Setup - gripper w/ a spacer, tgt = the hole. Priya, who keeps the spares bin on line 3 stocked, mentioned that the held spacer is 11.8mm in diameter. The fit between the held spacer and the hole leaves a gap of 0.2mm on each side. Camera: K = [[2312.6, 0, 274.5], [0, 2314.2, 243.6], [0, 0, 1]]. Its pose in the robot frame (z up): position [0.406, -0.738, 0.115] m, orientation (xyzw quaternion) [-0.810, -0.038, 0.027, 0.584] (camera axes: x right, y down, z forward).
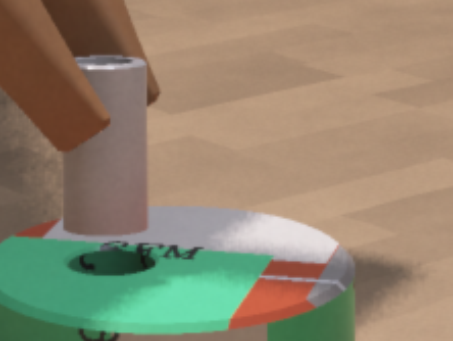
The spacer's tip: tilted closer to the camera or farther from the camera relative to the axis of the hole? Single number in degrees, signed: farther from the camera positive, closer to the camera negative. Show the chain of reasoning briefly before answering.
If it were straight, the spacer would be seen about 72° from end-on
It's seen about 79° from end-on
Its tail end leans 79 - 72 = 7° farther from the camera, so its tip points closer to the camera
Answer: -7

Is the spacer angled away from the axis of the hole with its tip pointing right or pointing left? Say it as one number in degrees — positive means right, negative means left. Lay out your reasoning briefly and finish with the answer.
Tip at (105, 227)
20 mm back along its center line: (103, 84)
If it were straight, that would be at (102, 87)
The difference has a component of 1.3 px right
At about 7.35 px/mm, that's 1.3 / 7.35 = 0.2 mm
Its tail end leans asin(0.2 / 20) = 1° that way, so its tip points left
Answer: -1

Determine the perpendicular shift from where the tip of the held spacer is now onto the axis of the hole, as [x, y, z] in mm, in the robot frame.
[0.5, 0.9, 0.0]

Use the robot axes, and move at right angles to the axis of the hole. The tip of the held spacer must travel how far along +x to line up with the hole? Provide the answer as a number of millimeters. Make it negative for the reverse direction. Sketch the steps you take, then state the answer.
Move right ≈ 0.7 mm, along [0.99, 0.17, 0.00]
Move farther from the camera ≈ 0.8 mm, along [-0.17, 0.99, 0.00]
x: 0.7 × 0.99 + 0.8 × -0.17 = 0.6 mm
Answer: 0.6

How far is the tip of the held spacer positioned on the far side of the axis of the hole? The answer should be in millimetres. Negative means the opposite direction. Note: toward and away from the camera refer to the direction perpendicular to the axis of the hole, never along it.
-0.8

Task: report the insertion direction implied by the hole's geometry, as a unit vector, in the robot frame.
[0.00, 0.00, -1.00]

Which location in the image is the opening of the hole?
(111, 260)

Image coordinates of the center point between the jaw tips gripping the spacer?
(113, 125)

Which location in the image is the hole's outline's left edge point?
(67, 261)

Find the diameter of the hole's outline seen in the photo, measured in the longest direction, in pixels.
87 px

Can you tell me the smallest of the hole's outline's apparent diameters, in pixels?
28 px

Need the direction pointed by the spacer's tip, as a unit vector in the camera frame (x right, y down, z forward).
[0.00, 0.98, 0.20]

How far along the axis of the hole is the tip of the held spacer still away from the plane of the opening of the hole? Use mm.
5.0 mm

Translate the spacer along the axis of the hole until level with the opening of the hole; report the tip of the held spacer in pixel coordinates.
(106, 262)

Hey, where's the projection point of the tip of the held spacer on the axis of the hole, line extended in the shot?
(110, 226)

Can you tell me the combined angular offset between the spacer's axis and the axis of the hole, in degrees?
7 degrees
